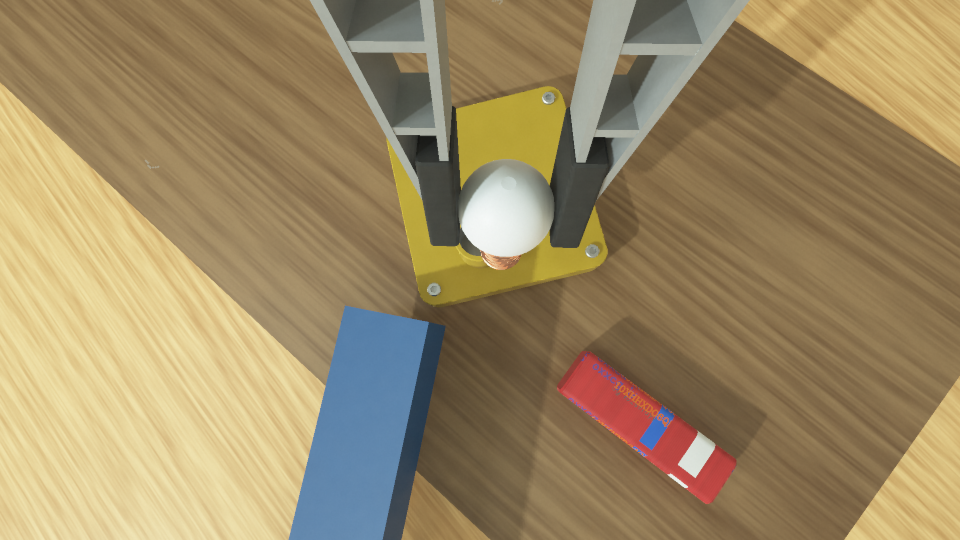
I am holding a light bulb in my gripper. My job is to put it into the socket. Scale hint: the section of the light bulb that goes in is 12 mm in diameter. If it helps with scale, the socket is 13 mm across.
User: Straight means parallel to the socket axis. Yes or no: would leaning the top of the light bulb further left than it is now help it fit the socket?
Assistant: yes
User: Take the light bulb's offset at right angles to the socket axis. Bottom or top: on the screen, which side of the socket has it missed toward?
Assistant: bottom
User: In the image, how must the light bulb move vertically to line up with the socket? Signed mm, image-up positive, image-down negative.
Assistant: +7.7 mm
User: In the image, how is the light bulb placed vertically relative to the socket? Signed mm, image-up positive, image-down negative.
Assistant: -7.7 mm
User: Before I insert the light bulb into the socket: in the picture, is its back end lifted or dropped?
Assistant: Lifted
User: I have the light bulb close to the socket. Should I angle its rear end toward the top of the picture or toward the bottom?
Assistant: Bottom
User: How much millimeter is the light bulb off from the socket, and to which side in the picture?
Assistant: 7.1 mm to the right
